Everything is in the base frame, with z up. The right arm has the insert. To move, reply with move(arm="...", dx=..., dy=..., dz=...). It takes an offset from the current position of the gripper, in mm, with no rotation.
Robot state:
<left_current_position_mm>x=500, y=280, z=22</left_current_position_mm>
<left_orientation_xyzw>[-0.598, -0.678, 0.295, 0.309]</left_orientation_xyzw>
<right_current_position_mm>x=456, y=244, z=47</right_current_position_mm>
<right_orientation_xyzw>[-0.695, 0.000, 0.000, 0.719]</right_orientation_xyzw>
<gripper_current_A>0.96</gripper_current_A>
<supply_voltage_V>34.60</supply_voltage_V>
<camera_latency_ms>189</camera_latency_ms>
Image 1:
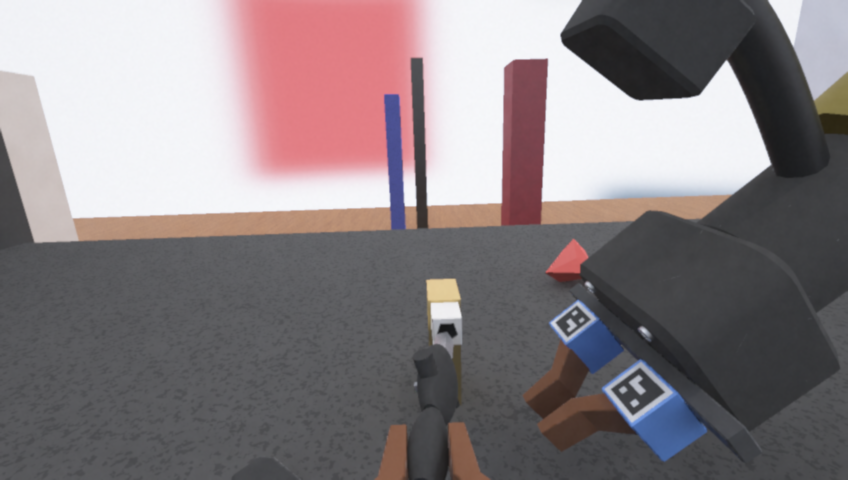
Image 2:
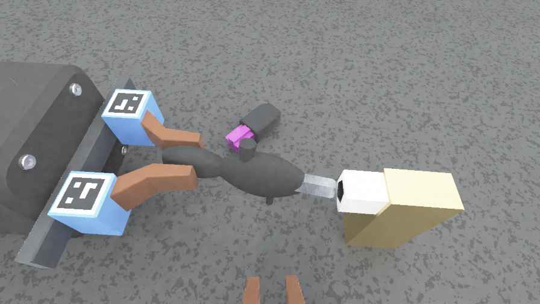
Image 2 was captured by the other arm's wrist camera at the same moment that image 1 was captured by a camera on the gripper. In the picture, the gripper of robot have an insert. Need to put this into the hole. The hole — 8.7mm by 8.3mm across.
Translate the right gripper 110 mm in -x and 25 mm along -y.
move(arm="right", dx=-110, dy=-25, dz=0)
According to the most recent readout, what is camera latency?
189 ms
